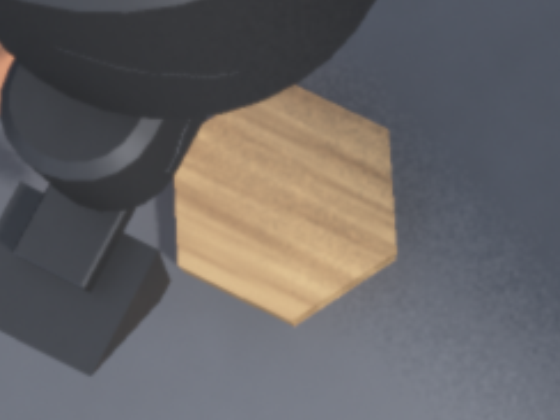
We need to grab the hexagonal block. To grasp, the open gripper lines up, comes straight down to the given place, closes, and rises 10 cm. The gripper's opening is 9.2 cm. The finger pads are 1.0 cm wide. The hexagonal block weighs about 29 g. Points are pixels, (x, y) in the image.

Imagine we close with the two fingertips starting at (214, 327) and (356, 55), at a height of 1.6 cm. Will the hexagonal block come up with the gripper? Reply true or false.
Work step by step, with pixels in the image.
Way in: clear.
Between the pads: nothing. They close 0.3 cm short of it.
Answer: false
